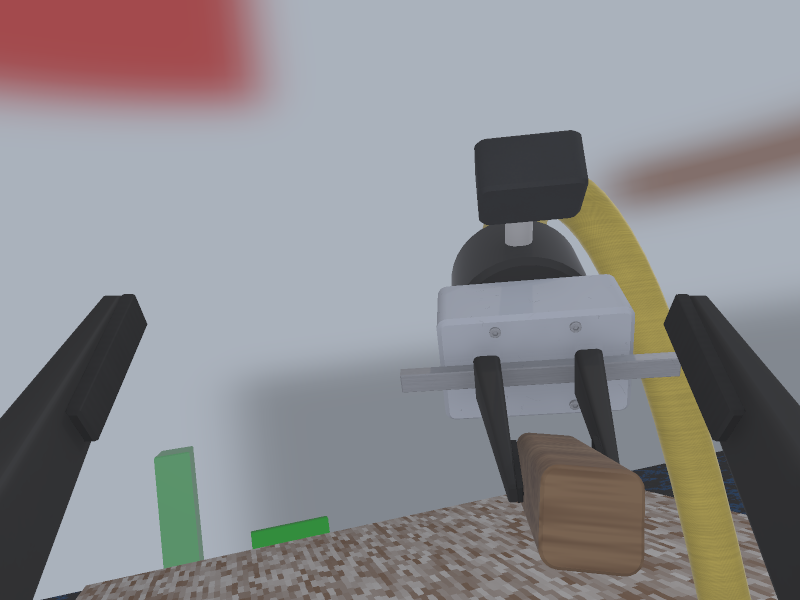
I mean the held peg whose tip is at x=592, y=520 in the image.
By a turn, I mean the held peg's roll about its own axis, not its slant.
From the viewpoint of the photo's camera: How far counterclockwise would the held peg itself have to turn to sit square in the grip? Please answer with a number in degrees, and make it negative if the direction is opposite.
7
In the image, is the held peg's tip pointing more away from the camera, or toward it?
Toward
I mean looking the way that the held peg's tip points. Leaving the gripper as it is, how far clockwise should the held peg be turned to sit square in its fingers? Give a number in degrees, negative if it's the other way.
7
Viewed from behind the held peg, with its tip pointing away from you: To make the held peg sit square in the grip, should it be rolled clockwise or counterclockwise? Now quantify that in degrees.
Clockwise, 7 degrees
